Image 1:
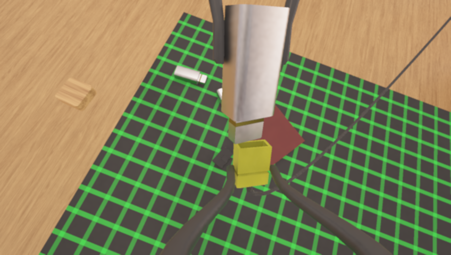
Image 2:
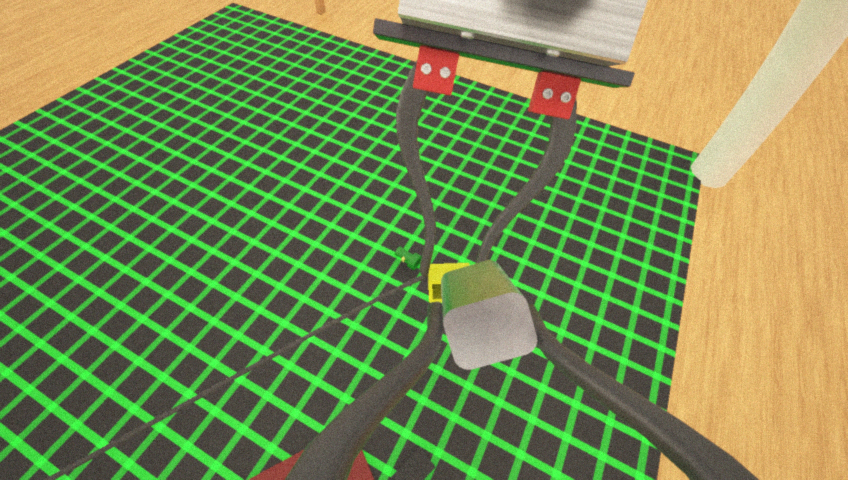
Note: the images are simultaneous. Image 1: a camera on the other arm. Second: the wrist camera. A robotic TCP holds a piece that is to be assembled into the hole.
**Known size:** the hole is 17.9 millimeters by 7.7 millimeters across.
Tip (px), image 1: (244, 138)
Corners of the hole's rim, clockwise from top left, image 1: (237, 142), (263, 140), (268, 145), (240, 148)
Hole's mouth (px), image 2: (451, 291)

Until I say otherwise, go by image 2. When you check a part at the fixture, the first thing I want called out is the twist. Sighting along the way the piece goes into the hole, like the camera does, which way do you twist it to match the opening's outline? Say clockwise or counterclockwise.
clockwise

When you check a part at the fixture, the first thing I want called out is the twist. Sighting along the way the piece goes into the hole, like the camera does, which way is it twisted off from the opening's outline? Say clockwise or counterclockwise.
counterclockwise
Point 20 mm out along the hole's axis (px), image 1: (254, 114)

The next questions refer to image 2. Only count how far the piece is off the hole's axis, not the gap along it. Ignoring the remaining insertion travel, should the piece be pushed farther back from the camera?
Yes.

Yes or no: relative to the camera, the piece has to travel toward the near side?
No
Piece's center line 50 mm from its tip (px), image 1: (253, 44)
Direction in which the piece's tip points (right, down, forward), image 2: [0.03, -0.14, 0.99]
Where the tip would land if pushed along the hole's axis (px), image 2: (469, 272)
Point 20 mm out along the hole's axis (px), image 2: (452, 307)
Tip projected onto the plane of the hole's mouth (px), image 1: (243, 152)
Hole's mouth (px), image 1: (252, 144)

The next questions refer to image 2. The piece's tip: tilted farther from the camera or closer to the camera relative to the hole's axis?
Farther

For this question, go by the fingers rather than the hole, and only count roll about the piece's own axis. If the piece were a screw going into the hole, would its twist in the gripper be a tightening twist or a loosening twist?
It would be a loosening twist of 18 degrees.

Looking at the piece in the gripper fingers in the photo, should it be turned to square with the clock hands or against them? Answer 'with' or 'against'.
with

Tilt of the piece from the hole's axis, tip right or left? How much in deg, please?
Left, 1°
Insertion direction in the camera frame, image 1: [-0.03, 0.93, 0.37]
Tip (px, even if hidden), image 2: (470, 278)
